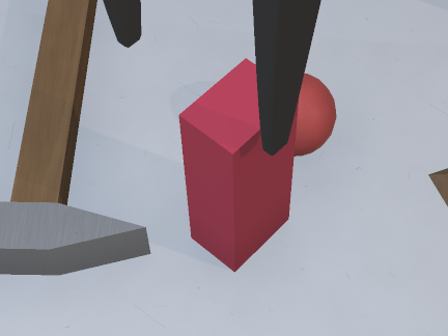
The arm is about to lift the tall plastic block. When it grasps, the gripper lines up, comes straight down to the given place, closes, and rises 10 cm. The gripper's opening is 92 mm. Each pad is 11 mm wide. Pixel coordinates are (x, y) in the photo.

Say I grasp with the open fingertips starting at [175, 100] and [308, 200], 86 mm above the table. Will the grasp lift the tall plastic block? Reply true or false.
true
